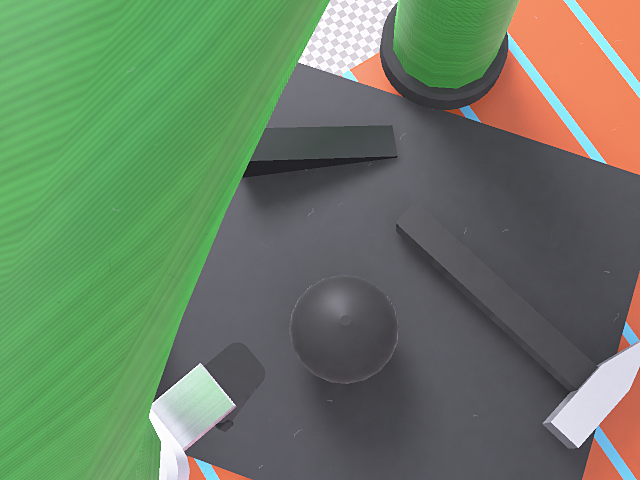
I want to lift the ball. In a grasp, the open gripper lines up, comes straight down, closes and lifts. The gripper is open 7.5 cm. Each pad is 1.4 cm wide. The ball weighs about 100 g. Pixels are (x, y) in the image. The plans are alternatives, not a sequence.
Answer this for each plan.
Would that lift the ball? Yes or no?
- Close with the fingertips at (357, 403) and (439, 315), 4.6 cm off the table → No
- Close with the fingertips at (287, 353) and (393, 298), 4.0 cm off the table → Yes
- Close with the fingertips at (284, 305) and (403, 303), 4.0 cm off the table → Yes
